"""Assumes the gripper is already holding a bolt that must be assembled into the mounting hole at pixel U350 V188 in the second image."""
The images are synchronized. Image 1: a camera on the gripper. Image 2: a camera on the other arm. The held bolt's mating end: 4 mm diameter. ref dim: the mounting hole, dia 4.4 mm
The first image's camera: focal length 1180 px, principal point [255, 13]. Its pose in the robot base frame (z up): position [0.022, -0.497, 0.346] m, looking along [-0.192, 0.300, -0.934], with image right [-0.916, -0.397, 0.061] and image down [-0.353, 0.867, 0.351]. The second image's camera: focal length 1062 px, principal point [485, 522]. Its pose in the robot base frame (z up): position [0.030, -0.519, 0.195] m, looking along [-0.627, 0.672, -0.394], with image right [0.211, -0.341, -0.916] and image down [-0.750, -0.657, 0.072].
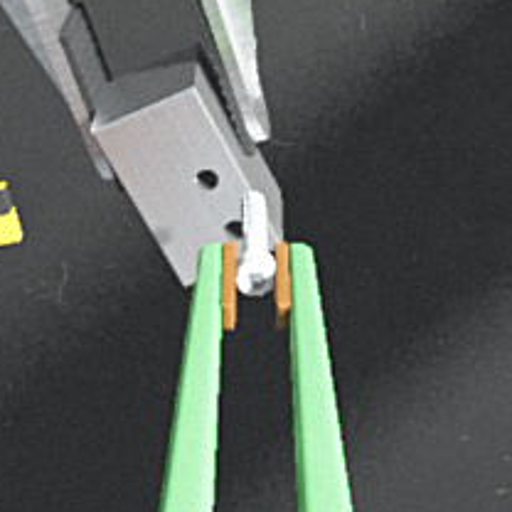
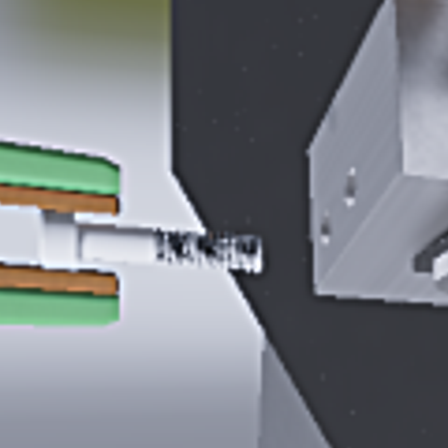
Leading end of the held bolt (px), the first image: [252, 201]
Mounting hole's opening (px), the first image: [207, 180]
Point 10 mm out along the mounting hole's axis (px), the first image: [204, 209]
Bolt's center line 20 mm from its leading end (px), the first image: [254, 268]
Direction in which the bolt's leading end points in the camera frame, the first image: [-0.02, -0.37, 0.93]
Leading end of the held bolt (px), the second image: [259, 253]
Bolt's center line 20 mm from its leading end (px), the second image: [71, 240]
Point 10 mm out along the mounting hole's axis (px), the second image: [265, 178]
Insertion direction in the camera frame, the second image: [0.92, -0.01, 0.39]
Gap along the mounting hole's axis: 11 mm
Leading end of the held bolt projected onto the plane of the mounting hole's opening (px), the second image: [349, 261]
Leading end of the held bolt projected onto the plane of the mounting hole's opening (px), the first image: [252, 170]
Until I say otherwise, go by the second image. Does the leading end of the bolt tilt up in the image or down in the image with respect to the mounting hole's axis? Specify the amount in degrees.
Up, 1°
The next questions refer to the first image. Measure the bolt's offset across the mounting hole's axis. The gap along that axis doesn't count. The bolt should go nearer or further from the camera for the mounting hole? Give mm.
Further, 2 mm.
